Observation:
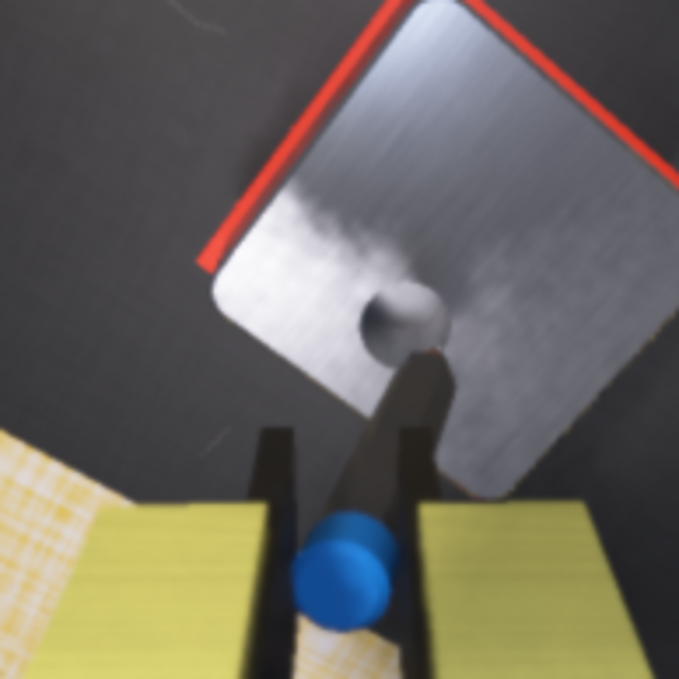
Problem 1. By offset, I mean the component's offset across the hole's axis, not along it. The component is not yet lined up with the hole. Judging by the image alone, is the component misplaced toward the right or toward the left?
Toward the right
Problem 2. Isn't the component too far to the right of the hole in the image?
Yes
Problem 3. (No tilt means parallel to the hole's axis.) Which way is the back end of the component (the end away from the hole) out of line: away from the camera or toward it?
Toward it
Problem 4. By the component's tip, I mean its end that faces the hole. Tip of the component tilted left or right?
Right
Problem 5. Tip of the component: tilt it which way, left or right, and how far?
9° to the left
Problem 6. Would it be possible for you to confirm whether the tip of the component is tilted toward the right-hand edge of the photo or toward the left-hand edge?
It is tilted toward the right-hand edge.
